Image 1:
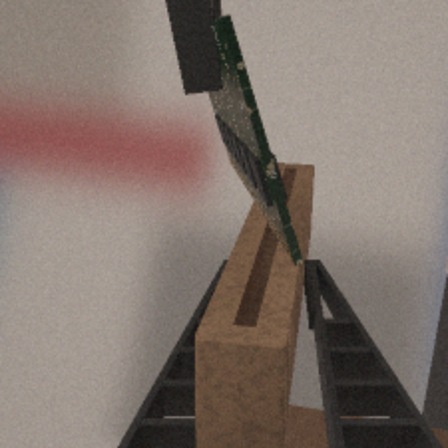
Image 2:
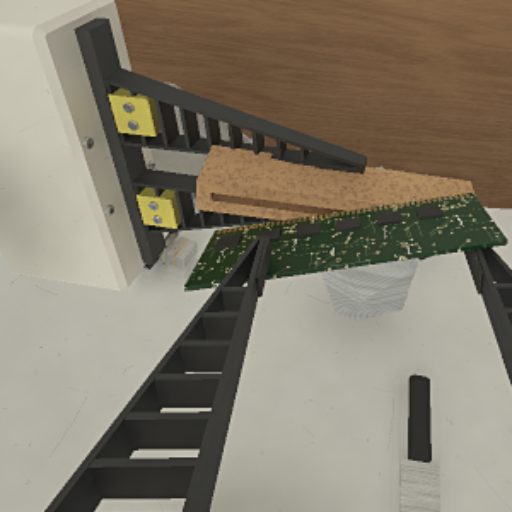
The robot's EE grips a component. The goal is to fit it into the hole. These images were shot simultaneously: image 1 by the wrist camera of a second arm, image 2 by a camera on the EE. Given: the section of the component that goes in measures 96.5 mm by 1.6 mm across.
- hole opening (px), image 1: (275, 221)
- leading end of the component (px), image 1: (255, 197)
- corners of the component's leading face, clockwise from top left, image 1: (231, 165), (236, 163), (300, 258), (291, 261)
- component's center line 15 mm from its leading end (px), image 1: (237, 139)
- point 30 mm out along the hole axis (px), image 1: (279, 98)
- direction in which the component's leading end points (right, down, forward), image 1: [0.28, 0.92, 0.26]
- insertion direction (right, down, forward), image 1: [-0.02, 0.95, 0.31]
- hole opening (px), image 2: (339, 213)
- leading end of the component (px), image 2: (343, 213)
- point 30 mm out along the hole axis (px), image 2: (336, 270)
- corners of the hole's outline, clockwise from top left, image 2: (211, 192), (464, 226), (461, 233), (211, 200)
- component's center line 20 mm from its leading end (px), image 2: (344, 235)
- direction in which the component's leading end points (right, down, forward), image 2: [-0.03, -0.31, 0.95]
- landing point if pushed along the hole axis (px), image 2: (344, 203)
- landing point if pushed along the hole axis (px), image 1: (254, 218)

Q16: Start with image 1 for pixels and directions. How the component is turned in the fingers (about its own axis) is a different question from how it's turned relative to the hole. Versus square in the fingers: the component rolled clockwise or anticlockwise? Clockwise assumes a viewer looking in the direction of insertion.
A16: anticlockwise

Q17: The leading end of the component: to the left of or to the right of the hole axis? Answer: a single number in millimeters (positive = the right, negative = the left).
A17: -5

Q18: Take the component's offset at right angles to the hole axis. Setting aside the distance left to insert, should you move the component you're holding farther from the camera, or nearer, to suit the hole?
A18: Nearer

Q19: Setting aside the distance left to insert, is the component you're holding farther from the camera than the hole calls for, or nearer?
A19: Farther

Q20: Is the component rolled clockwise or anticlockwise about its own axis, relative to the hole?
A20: anticlockwise

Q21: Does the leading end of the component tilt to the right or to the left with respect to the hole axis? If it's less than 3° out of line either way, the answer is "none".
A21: right

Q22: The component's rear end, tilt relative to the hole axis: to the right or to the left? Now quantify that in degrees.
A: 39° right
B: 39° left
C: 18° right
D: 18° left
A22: D

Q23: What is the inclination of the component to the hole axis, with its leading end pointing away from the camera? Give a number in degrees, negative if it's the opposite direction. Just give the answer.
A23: -2

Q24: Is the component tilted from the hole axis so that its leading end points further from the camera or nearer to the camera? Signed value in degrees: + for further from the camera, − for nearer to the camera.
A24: -2

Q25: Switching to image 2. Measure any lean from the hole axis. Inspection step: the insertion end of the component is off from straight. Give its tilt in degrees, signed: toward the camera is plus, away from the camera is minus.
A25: -18°
